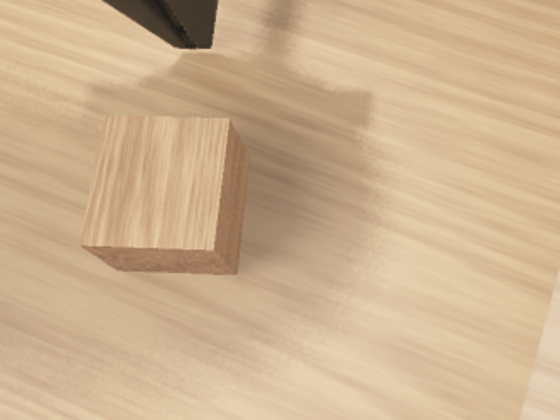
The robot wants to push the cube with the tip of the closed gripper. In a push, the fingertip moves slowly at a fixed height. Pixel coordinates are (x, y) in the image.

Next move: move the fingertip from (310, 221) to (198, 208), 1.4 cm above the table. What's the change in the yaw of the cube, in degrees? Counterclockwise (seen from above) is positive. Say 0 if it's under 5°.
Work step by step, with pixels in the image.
In the image, it goes mostly left.
The center of mass is at (171, 196). Projected to the push's height, it's at (178, 203).
The push's line passes through the center of mass.
Pushing left, through the center of mass, slides it with almost no turn.
Answer: 0
